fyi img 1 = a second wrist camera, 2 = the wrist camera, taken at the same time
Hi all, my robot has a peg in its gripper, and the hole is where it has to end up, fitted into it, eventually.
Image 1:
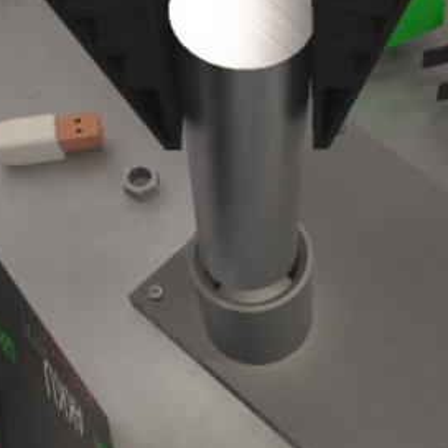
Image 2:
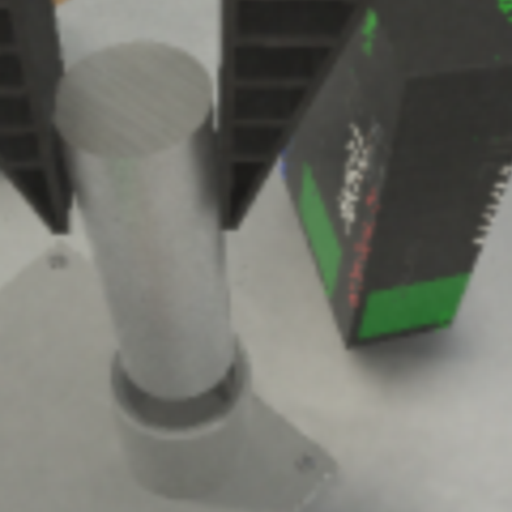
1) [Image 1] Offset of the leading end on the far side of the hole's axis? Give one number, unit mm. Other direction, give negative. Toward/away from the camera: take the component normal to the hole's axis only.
-2
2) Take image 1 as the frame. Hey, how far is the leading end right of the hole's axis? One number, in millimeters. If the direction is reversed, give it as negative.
0
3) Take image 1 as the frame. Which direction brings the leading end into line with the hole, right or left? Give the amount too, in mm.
0 mm
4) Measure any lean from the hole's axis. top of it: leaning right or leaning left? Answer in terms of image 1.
right
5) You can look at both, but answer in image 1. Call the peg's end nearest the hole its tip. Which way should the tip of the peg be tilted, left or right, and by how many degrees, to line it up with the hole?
Right, 3 degrees
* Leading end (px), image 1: (248, 247)
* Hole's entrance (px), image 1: (250, 255)
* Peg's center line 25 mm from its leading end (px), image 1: (247, 184)
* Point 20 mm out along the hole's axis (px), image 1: (244, 209)
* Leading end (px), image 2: (177, 348)
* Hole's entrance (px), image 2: (177, 372)
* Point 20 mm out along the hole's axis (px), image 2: (174, 320)
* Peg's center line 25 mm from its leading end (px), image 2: (164, 278)
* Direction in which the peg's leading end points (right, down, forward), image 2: [0.02, 0.38, 0.93]
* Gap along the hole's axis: 7 mm
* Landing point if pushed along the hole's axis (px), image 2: (178, 364)
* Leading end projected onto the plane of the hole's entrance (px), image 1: (250, 261)
